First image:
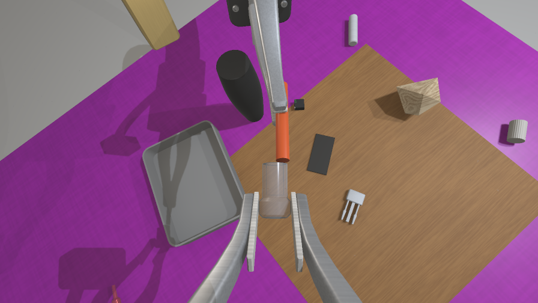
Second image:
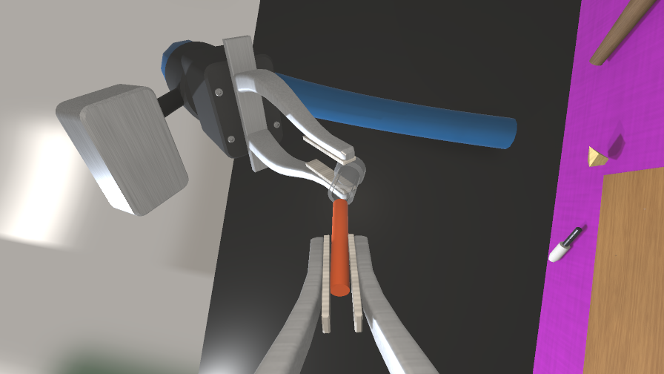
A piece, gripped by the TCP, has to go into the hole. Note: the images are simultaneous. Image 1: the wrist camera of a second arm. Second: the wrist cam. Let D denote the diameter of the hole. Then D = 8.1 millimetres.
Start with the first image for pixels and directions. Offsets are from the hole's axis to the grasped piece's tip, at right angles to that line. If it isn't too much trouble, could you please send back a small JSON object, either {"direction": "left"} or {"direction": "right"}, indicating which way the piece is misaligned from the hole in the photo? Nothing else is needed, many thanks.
{"direction": "right"}
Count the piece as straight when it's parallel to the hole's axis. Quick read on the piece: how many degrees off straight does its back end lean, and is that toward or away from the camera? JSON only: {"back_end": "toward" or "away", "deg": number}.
{"back_end": "away", "deg": 13.1}
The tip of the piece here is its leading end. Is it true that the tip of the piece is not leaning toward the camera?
No
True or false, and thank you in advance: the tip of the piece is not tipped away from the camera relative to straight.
True
